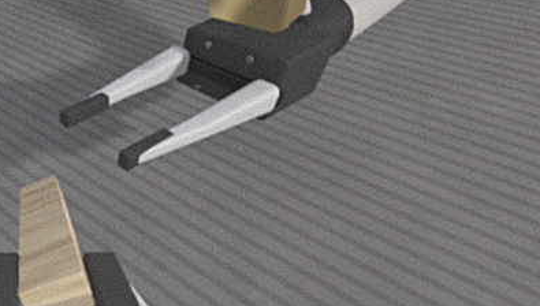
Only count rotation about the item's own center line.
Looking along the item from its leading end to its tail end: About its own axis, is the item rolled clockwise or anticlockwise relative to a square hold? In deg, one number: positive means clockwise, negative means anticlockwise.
22
